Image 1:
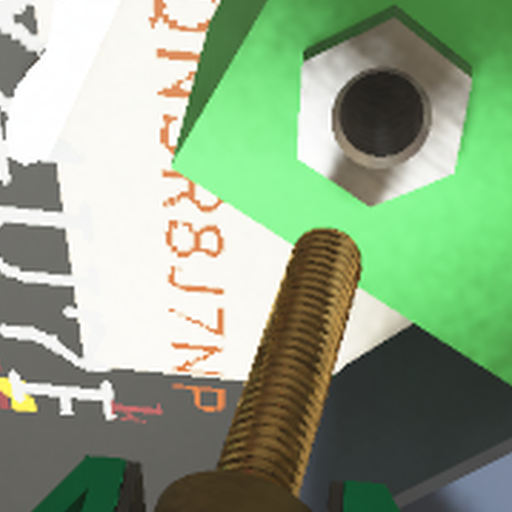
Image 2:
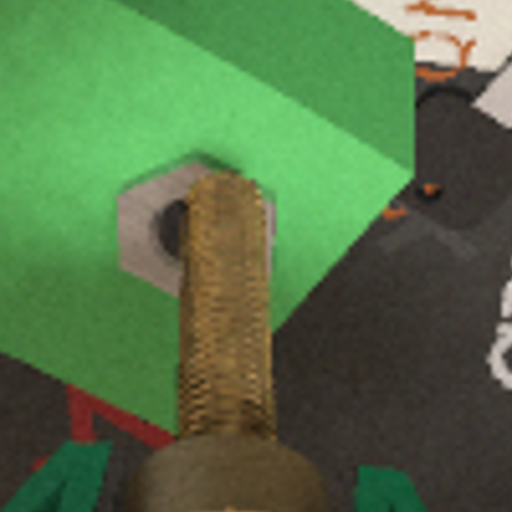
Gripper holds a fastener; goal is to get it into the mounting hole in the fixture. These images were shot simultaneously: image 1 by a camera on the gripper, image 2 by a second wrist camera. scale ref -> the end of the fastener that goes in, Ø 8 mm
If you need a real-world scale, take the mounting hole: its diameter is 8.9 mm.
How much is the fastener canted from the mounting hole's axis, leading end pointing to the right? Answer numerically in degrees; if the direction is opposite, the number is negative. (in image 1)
7
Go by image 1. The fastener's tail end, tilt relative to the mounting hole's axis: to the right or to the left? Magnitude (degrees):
left, 7 degrees
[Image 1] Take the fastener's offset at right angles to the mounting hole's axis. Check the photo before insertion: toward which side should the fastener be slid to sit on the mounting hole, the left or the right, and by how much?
The right, 4.5 mm
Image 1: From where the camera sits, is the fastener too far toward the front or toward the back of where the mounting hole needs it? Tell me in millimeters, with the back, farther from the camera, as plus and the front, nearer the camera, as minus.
+10.6 mm
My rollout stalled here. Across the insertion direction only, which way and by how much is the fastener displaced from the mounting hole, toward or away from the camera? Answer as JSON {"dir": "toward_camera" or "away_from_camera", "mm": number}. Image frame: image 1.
{"dir": "away_from_camera", "mm": 10.6}
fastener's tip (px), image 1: (327, 258)
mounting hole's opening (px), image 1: (381, 119)
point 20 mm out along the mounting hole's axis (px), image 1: (375, 232)
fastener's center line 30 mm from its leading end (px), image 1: (267, 450)
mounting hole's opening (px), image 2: (195, 237)
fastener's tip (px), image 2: (224, 203)
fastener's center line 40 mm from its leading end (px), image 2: (226, 501)
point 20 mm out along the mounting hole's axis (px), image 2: (165, 352)
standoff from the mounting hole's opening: 9.0 mm
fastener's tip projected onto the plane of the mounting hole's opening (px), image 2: (235, 157)
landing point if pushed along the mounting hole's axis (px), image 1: (332, 210)
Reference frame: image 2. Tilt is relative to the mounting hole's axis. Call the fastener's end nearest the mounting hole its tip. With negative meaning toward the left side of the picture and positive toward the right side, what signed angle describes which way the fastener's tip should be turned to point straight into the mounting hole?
+7°
